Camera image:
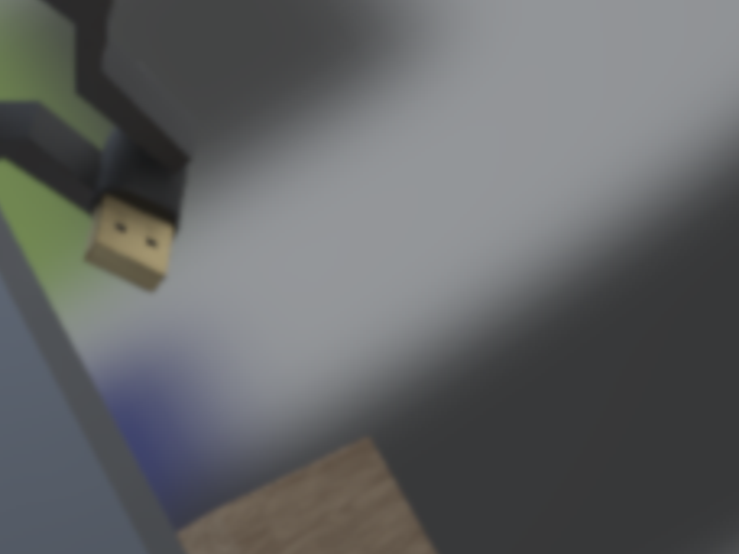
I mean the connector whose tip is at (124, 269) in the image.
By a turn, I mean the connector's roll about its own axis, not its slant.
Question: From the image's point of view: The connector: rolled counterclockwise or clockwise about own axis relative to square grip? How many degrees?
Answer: counterclockwise, 15°
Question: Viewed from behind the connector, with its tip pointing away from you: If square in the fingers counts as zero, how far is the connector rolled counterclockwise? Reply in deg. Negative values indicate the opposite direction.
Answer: -15
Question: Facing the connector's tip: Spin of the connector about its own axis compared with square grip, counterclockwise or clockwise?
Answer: counterclockwise
